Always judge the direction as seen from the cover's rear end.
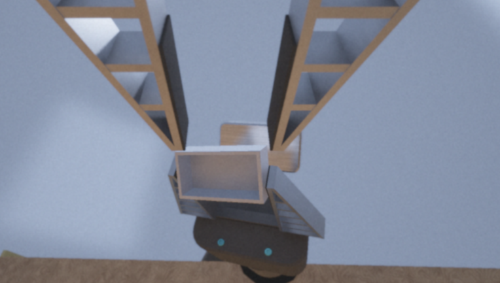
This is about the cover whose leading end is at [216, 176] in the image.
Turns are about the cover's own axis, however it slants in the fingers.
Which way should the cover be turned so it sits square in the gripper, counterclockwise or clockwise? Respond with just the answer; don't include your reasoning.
Counterclockwise

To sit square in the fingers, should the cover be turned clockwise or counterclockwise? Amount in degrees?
6° counterclockwise
